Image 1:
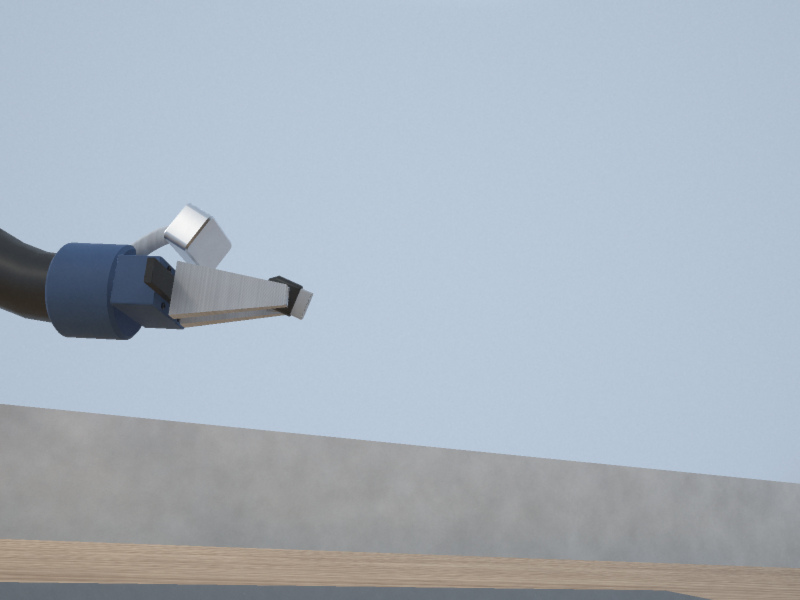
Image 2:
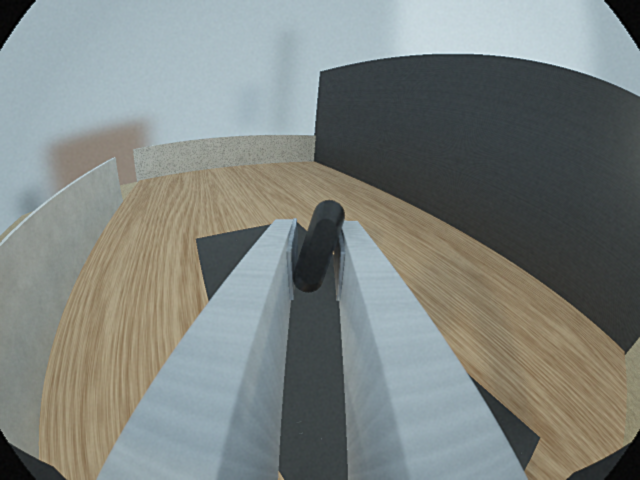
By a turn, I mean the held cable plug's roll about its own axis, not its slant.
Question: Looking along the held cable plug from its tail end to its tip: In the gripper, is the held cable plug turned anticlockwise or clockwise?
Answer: clockwise
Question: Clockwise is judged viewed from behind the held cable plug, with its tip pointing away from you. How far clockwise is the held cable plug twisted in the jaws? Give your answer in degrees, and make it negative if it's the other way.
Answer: 17
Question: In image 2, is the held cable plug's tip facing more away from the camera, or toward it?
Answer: away
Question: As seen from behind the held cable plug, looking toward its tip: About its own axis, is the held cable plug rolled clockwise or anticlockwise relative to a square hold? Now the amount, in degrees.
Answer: 17° clockwise
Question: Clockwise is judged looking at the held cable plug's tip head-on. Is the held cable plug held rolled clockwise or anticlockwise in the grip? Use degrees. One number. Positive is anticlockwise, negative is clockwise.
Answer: 17
